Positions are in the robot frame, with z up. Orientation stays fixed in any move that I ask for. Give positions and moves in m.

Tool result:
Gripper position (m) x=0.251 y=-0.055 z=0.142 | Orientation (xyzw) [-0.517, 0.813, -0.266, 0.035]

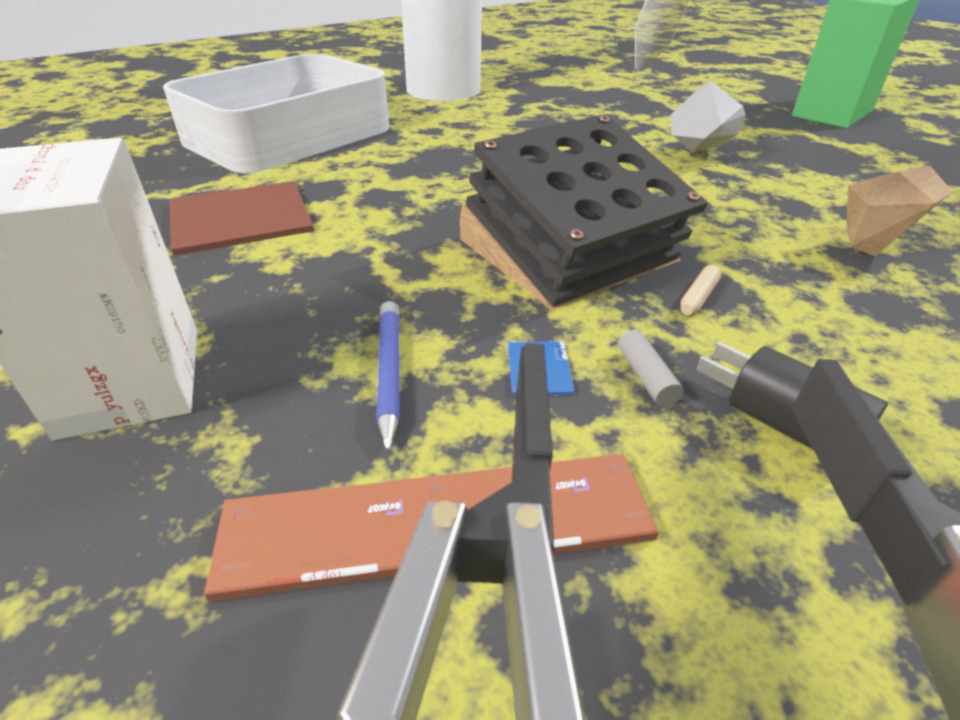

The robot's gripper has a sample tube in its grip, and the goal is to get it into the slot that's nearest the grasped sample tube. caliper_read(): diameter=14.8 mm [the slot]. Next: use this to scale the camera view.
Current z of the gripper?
0.142 m
